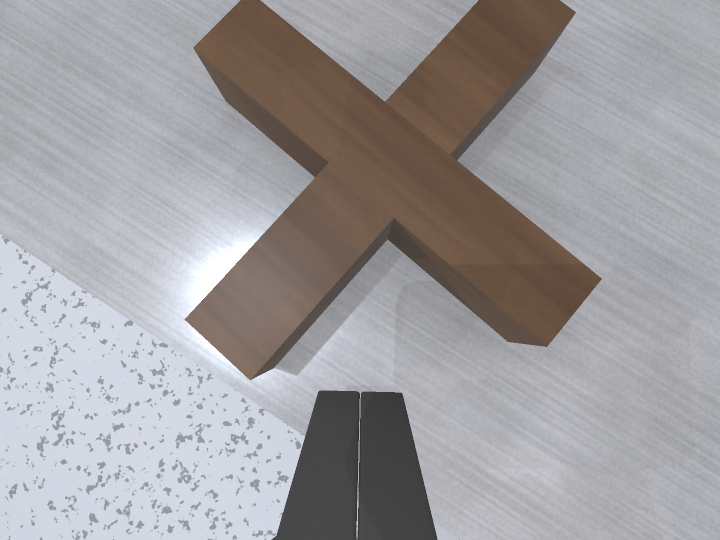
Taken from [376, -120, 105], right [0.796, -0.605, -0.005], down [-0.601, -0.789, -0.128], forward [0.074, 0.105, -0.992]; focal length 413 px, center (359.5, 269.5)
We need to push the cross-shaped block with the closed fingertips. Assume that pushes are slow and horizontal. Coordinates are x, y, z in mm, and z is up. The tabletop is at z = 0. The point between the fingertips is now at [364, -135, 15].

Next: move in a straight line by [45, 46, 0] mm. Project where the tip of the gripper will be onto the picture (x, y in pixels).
[394, 124]

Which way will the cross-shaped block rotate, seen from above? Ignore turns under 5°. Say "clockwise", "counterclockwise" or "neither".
neither
